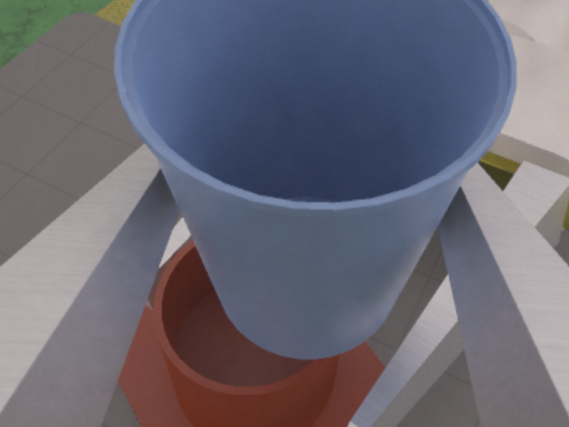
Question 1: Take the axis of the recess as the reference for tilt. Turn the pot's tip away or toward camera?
toward

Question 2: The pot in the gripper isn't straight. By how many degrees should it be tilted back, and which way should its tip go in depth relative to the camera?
2°, tip toward the camera

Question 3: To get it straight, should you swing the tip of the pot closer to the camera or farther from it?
closer

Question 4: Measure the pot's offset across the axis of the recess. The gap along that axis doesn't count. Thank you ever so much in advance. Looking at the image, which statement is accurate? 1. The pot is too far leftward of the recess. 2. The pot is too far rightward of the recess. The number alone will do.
2

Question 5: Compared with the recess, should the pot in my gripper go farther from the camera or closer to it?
It should go farther from the camera.
